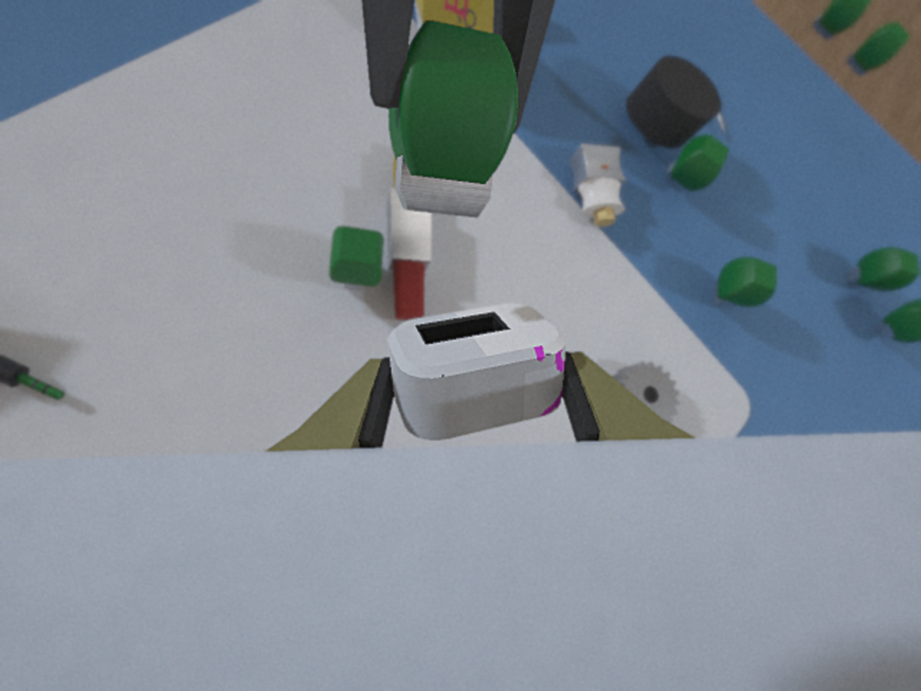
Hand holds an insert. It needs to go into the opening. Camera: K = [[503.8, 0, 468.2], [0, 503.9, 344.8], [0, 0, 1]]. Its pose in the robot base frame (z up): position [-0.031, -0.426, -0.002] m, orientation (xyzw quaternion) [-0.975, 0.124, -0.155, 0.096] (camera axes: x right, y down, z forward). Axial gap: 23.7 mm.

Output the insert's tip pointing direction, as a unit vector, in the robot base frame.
[-0.22, -0.84, -0.50]
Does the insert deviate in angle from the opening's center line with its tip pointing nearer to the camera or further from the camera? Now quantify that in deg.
13° nearer
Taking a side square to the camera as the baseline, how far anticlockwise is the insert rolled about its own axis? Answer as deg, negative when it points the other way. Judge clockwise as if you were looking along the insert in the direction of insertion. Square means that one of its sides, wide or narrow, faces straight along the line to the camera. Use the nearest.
12
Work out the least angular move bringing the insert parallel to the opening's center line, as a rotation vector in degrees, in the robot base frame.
[10, -8, 10]
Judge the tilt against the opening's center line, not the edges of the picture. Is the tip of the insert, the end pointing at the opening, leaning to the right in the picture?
No
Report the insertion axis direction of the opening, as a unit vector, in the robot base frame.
[0.00, -0.76, -0.65]
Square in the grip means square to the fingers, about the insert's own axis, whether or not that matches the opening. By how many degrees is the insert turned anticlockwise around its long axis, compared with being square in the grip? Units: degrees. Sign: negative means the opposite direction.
-22
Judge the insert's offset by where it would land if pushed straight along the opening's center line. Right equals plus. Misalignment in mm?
-3.2 mm
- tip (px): (440, 213)
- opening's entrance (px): (462, 327)
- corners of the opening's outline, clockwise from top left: (418, 326), (492, 313), (506, 328), (427, 342)
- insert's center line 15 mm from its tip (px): (448, 126)
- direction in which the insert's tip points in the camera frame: [-0.11, 0.96, 0.27]
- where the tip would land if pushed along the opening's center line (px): (446, 328)
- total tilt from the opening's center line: 16°
